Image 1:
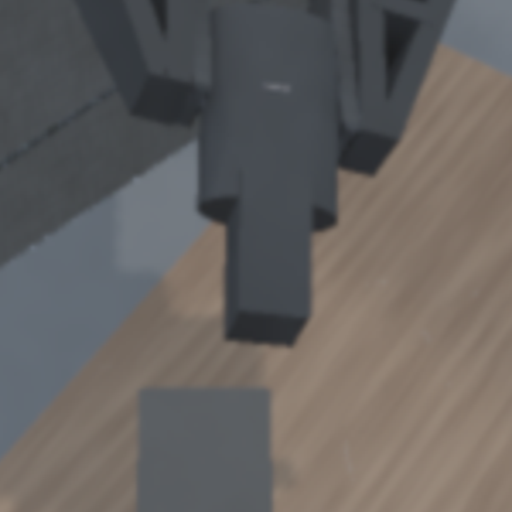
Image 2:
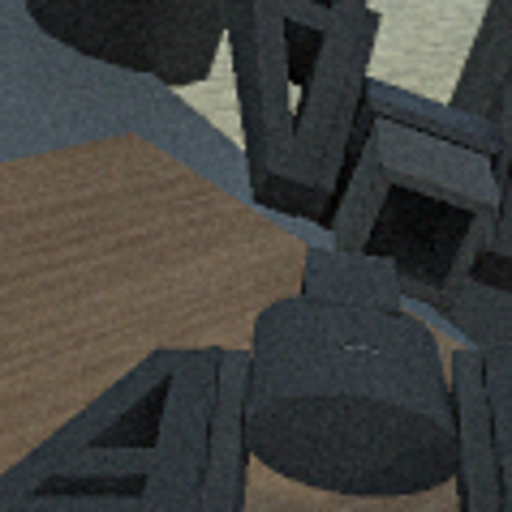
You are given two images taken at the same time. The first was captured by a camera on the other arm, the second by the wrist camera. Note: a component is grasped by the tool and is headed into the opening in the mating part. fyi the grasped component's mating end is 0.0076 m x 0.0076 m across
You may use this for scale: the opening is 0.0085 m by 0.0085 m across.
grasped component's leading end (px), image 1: (266, 329)
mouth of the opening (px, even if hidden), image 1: (204, 416)
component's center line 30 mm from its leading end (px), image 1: (269, 80)
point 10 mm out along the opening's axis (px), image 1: (204, 327)
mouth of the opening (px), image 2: (416, 238)
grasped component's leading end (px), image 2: (343, 291)
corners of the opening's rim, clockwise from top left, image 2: (391, 184), (475, 213), (441, 290), (359, 262)
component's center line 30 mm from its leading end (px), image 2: (351, 410)
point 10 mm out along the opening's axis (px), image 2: (421, 277)
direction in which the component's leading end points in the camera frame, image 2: [-0.03, -0.30, 0.95]
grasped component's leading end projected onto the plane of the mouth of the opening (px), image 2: (342, 245)
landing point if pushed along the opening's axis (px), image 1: (269, 431)

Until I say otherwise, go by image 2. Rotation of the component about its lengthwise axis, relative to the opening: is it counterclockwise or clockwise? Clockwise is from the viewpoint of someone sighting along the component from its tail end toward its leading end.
counterclockwise

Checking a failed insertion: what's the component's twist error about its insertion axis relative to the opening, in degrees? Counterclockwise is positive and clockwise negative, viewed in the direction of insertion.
11.0°

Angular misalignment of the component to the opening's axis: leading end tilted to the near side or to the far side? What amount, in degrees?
far side, 5.5 degrees

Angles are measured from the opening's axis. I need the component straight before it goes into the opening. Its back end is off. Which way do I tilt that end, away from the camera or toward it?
Away from the camera.

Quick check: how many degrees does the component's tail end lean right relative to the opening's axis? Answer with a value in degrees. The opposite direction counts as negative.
+1.1

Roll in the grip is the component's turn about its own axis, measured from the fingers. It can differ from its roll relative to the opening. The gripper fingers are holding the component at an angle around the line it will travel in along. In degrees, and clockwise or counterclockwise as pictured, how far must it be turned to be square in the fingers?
9.9 degrees, counterclockwise

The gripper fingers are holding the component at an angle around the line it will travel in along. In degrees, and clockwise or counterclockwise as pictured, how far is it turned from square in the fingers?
9.9 degrees, clockwise

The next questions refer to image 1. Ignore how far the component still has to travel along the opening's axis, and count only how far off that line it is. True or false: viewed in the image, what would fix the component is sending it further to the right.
False
